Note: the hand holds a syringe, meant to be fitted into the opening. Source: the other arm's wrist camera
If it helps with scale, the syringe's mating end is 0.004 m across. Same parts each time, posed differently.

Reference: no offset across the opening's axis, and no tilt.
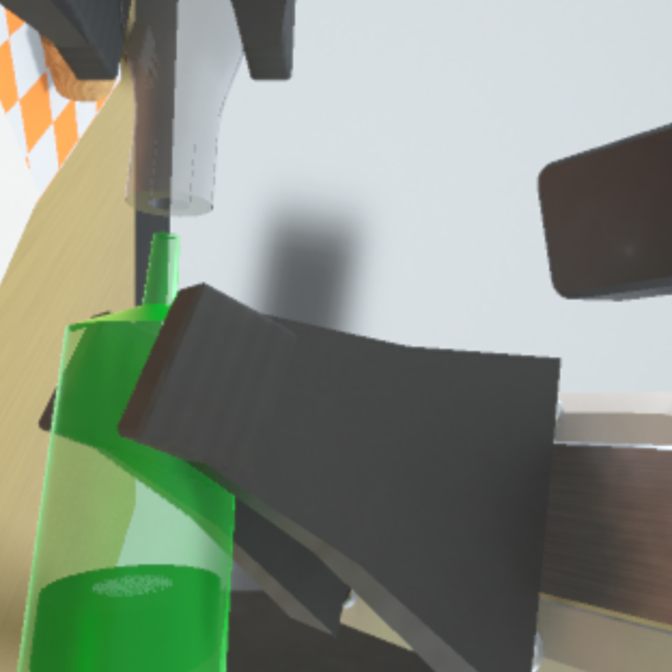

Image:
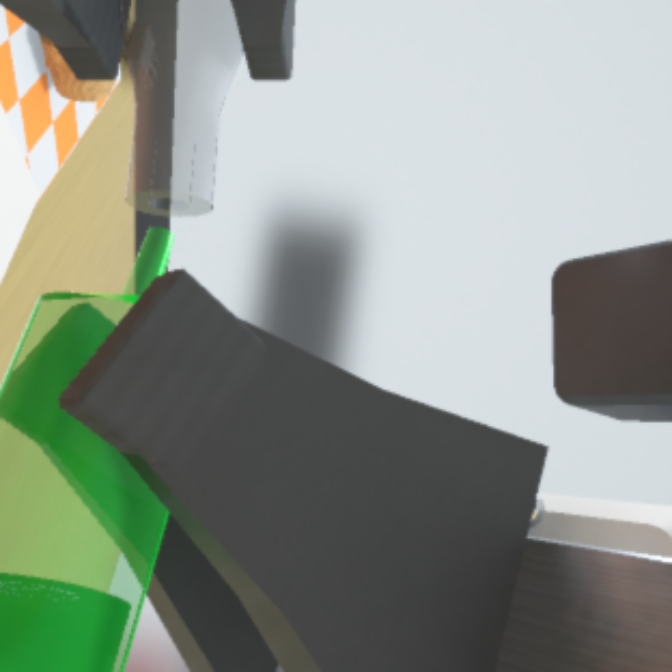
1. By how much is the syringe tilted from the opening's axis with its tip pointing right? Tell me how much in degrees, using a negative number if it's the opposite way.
12.5

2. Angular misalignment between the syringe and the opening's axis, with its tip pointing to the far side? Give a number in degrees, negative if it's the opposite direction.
6.1
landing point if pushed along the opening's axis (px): x=165, y=202
